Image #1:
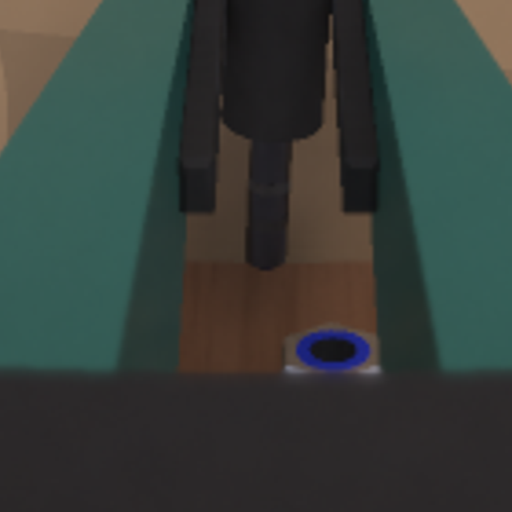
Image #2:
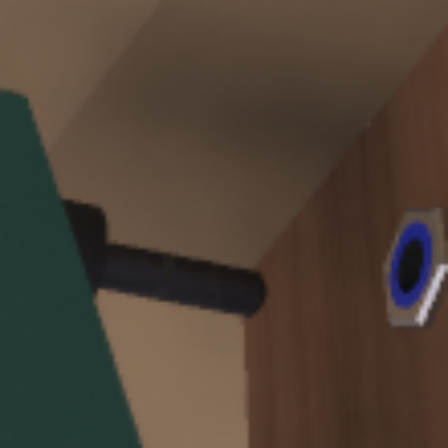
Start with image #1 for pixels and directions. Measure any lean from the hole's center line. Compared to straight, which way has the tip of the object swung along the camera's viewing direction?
Away from the camera
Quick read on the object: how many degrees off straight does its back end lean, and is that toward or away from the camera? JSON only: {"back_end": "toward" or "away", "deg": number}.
{"back_end": "toward", "deg": 2}
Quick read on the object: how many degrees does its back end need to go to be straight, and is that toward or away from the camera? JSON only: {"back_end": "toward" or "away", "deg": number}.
{"back_end": "away", "deg": 2}
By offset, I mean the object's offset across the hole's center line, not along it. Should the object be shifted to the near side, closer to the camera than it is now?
No
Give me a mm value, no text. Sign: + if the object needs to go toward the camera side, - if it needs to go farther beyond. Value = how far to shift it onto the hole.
-1.3
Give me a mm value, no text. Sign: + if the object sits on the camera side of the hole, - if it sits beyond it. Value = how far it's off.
1.3
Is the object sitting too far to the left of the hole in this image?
Yes
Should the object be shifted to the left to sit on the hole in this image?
No
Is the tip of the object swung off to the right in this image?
No.
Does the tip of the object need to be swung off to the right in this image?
Yes.
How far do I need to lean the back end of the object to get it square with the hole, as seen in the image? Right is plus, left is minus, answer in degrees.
-3°
